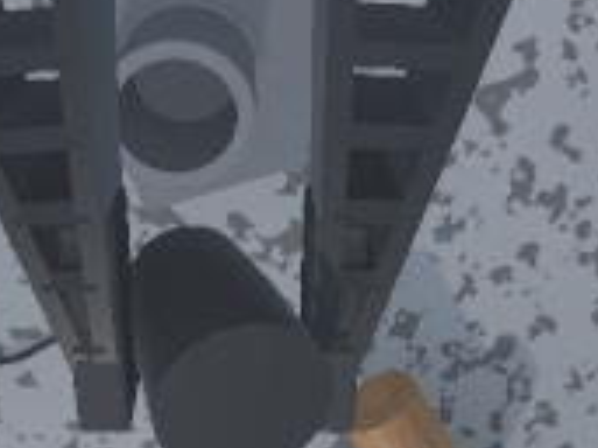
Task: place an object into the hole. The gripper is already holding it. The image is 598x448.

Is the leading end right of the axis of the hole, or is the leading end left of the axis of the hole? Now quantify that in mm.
right, 6 mm

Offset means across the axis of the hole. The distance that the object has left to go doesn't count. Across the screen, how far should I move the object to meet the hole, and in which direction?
6 mm to the left

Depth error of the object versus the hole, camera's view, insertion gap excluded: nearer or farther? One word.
farther

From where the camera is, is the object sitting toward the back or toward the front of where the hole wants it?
back
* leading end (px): x=187, y=279
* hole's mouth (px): x=175, y=116
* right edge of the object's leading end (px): x=244, y=282
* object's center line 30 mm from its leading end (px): x=241, y=398
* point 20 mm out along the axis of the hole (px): x=166, y=154
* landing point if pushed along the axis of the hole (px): x=200, y=181
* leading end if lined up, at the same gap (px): x=155, y=200
